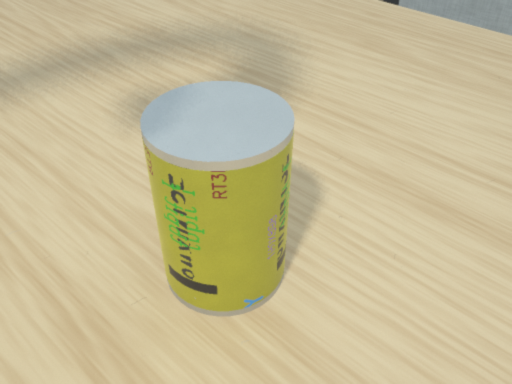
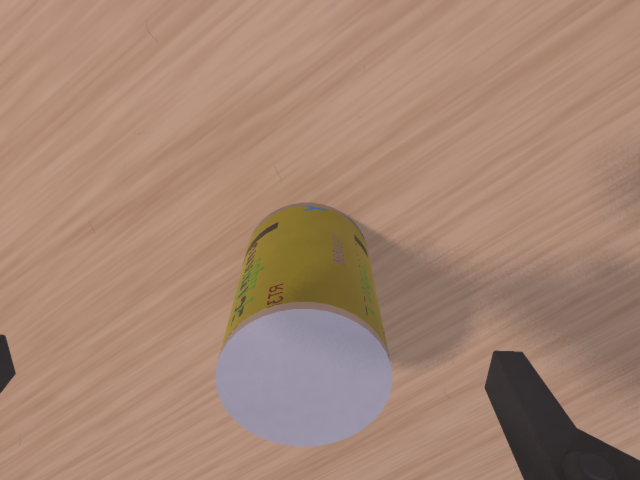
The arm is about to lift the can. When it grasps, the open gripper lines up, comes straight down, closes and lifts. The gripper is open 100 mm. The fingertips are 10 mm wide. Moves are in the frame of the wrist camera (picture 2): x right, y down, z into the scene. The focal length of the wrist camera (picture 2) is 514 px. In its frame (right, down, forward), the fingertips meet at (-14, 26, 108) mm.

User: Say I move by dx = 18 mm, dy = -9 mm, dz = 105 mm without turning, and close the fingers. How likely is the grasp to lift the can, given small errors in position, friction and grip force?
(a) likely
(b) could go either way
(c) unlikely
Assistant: c

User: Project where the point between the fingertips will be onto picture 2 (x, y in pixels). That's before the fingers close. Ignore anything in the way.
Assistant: (329, 280)

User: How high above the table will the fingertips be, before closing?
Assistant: 93 mm
